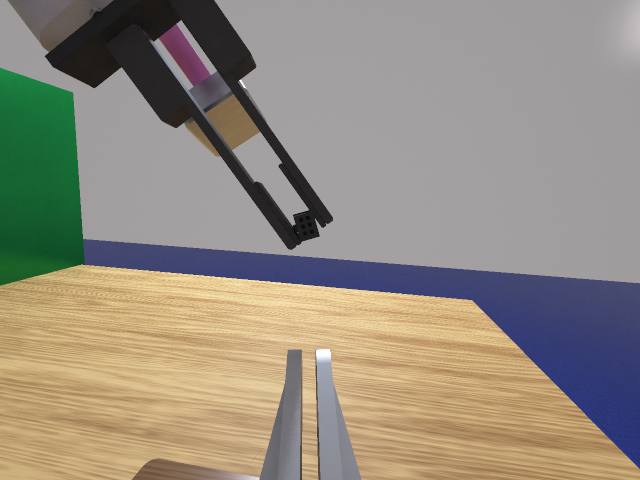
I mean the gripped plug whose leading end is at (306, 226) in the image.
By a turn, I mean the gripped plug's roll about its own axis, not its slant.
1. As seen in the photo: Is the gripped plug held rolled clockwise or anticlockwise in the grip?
clockwise
